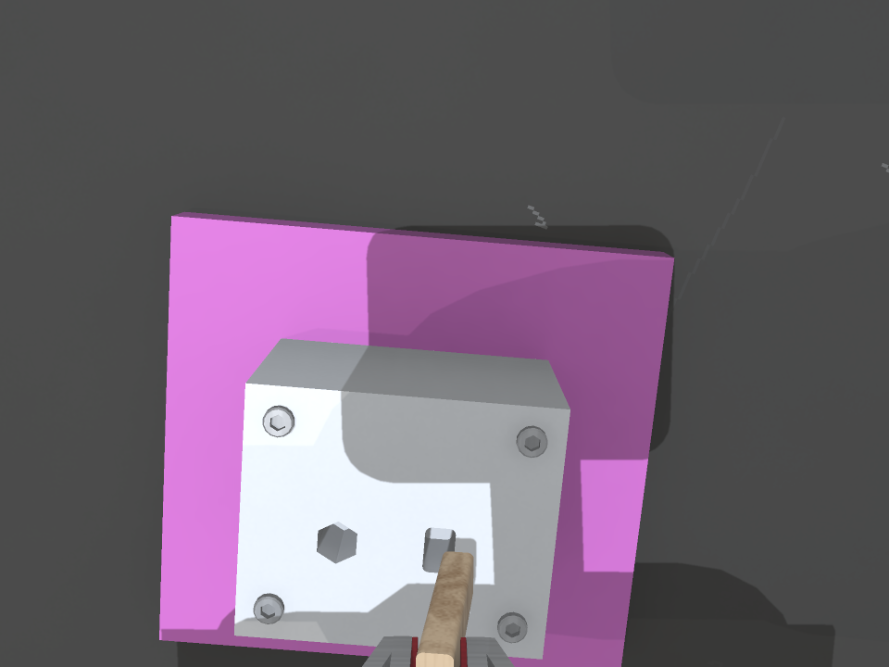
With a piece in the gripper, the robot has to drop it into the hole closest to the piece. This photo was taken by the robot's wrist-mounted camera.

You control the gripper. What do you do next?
Tilt the piece's rear end 7° right and 2° to the near side, pivoting on its tip. Twist it 4° clockwise, as seen from its rear end. Move the piece 2.9 mm left and 1.1 mm to the far side. Then slide it straight in.
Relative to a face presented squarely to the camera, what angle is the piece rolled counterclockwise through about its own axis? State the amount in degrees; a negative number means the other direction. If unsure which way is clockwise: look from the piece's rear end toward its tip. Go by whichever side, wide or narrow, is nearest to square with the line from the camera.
11
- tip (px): (457, 574)
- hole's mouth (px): (439, 550)
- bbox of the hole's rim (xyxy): [421, 527, 456, 574]
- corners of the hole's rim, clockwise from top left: (425, 527), (456, 529), (452, 574), (421, 571)
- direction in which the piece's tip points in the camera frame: [0.12, -0.24, 0.96]
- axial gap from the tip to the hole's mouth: 11.2 mm
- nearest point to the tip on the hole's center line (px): (438, 581)
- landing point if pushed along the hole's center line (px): (456, 544)
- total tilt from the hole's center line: 7°
